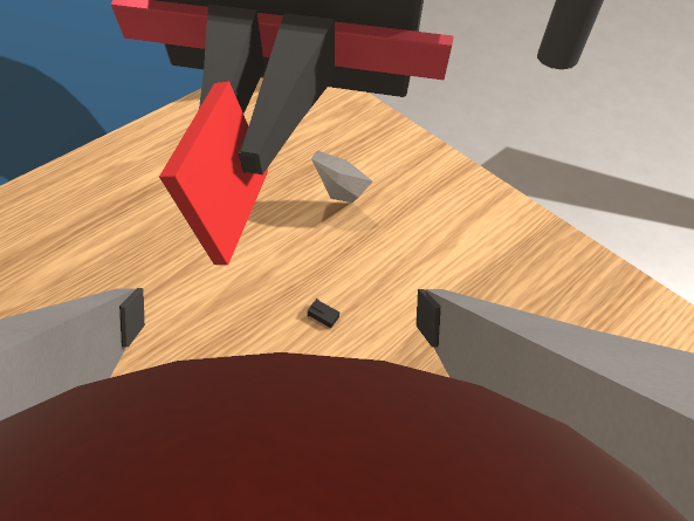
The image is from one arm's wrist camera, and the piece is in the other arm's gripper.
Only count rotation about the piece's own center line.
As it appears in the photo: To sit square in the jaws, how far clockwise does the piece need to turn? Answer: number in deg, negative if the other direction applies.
17

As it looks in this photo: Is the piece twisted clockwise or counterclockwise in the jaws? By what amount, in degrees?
Counterclockwise, 17 degrees

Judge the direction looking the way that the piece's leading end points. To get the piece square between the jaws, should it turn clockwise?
No
